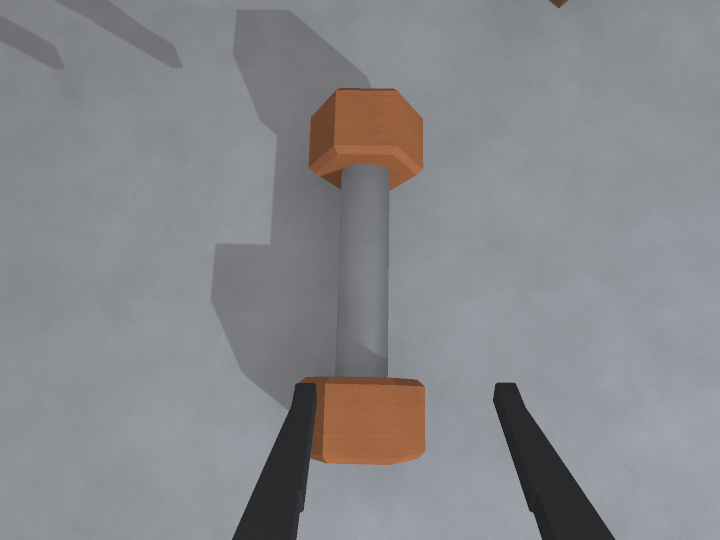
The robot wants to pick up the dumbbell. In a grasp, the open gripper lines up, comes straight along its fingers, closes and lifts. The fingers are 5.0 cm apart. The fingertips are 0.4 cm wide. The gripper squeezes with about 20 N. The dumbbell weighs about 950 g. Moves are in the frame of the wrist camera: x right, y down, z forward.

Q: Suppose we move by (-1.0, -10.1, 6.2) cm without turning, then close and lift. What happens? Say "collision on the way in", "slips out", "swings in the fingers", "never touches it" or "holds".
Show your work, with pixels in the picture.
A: Open fingertips: (304, 106) and (427, 105)
Their height above the table: 7.7 cm
Way in: clear.
Between the pads: nothing. They close 3.3 cm short of it.
Answer: never touches it

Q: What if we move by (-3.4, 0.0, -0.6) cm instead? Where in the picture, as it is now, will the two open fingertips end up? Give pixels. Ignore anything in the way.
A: (190, 397) and (373, 397)

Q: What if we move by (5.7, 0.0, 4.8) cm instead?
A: (478, 361) and (611, 361)
